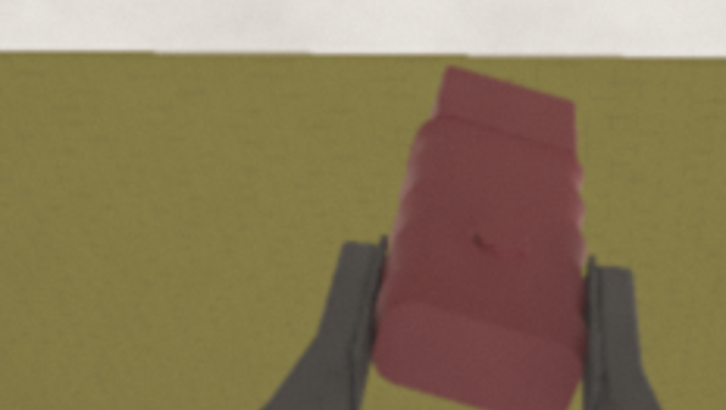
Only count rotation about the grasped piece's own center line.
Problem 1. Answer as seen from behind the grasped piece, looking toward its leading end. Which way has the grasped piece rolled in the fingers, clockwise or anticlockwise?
Clockwise
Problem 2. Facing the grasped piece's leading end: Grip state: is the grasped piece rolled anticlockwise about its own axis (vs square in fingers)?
Yes
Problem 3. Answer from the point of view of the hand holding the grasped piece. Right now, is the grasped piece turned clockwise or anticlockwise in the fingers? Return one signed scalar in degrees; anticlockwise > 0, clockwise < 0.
-12
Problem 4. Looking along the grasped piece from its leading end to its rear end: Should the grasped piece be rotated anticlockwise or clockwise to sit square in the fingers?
Clockwise
